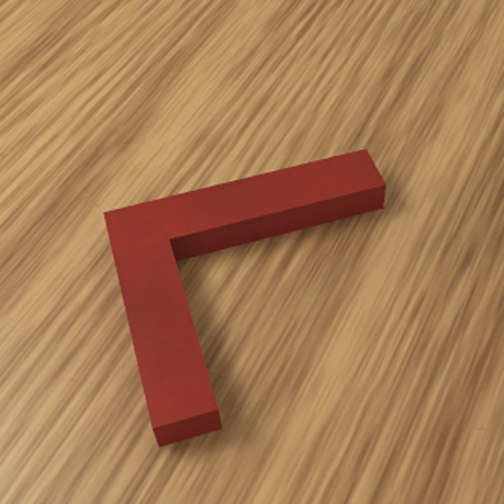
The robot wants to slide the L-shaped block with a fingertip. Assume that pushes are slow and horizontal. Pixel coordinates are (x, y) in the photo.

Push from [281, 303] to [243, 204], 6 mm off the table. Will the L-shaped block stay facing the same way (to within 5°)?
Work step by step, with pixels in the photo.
In the photo, it goes mostly up.
The center of mass is at [215, 257].
The push's line passes right of the center of mass.
Pushing up, right of the center of mass, turns it counterclockwise.
Answer: No
